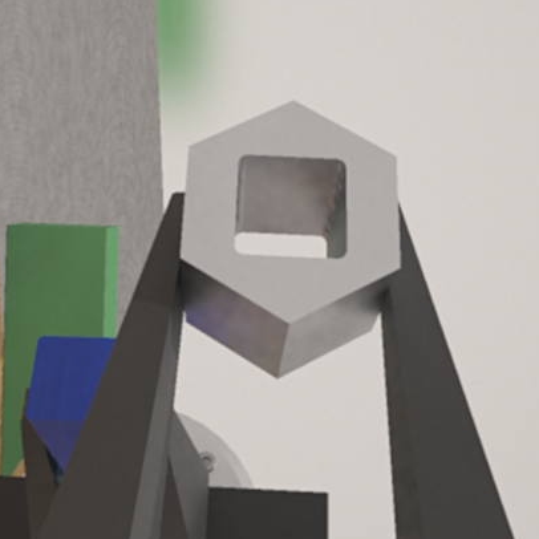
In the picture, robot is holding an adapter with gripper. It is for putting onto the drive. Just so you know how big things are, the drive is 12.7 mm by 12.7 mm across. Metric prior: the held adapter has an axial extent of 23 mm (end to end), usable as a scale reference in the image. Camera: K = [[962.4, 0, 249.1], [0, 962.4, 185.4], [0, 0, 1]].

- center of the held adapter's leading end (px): x=279, y=277
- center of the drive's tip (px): x=75, y=377
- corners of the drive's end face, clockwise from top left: x=38, y=335, x=123, y=337, x=113, y=422, x=24, y=419
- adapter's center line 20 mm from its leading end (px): x=289, y=217
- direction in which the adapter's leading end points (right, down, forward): [-0.03, 0.45, 0.89]
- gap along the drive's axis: 10.8 mm
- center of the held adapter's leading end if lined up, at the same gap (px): x=61, y=349
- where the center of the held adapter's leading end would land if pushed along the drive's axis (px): x=279, y=309
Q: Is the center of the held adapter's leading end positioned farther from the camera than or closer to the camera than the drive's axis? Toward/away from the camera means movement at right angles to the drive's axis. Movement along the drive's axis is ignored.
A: farther
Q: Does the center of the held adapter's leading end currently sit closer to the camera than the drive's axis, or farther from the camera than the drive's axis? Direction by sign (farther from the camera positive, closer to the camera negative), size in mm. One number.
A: +3.4
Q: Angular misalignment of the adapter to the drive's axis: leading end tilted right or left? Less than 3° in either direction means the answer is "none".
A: none
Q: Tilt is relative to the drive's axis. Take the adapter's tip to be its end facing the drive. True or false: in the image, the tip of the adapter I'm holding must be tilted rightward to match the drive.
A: True
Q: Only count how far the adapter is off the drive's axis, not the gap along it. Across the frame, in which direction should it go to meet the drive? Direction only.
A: left
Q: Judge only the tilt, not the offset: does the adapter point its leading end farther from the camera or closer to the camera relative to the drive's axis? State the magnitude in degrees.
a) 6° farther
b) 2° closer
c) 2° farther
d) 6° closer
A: a
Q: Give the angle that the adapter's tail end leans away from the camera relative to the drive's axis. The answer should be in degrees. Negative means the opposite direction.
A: -6
